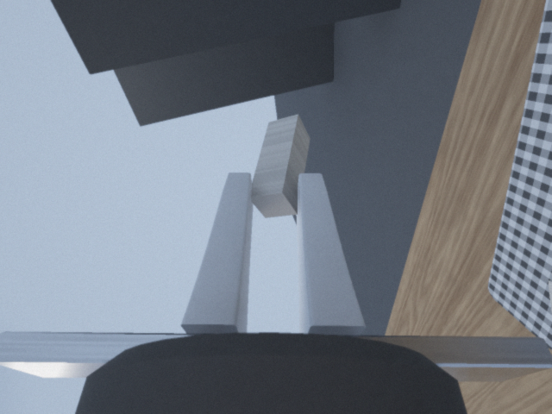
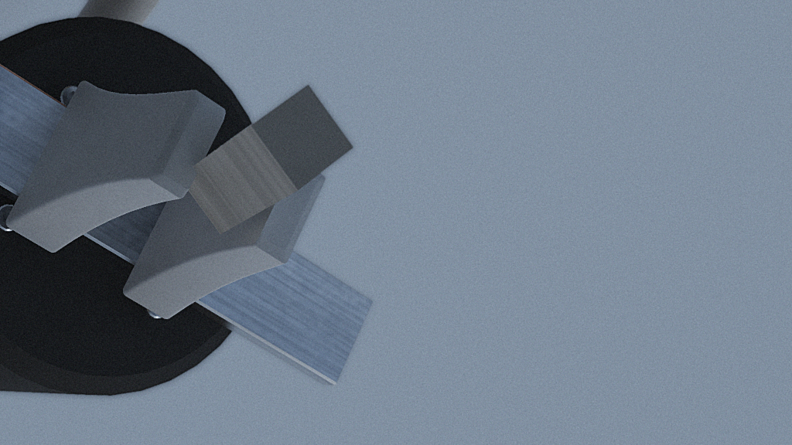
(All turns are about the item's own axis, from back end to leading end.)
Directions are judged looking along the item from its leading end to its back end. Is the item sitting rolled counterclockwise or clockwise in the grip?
clockwise
